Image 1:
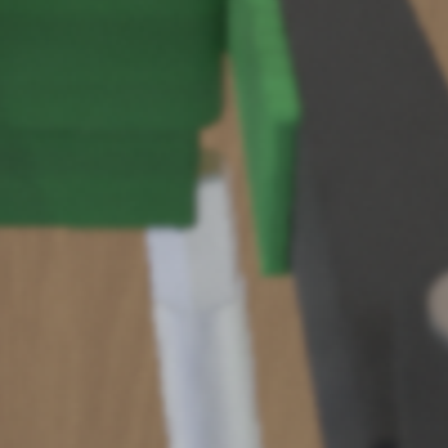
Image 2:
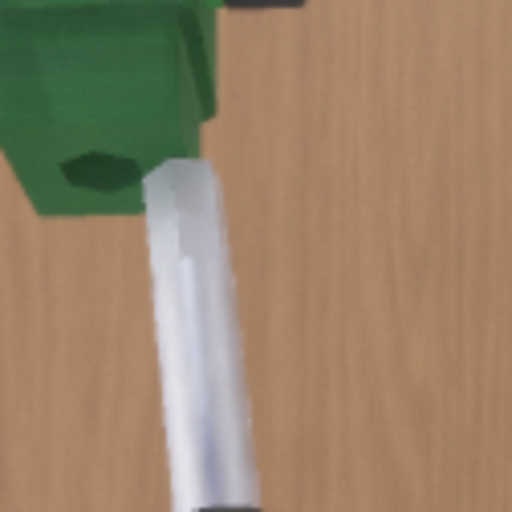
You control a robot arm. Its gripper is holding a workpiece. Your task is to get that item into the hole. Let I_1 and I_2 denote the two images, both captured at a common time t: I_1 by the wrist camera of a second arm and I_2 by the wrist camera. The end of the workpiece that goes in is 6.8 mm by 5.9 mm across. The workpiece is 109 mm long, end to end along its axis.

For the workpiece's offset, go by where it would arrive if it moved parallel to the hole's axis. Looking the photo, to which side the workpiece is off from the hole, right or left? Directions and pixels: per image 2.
Right

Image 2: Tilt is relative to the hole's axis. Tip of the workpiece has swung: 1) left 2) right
1

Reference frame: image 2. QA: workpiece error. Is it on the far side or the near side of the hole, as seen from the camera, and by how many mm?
Near side, 1.2 mm

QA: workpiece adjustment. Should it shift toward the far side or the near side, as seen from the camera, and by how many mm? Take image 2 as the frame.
Far side, 1.2 mm

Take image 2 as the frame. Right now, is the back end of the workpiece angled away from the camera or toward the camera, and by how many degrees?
Toward the camera, 10 degrees

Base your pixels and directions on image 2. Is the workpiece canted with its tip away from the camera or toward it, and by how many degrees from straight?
Tip away from the camera, 10°

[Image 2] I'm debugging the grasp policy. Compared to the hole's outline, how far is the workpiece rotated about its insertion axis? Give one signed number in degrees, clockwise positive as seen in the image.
-9°

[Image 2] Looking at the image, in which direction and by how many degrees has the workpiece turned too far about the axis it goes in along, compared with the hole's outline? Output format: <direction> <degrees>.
counterclockwise 9

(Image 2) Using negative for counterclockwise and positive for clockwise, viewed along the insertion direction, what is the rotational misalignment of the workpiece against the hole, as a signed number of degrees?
-9°
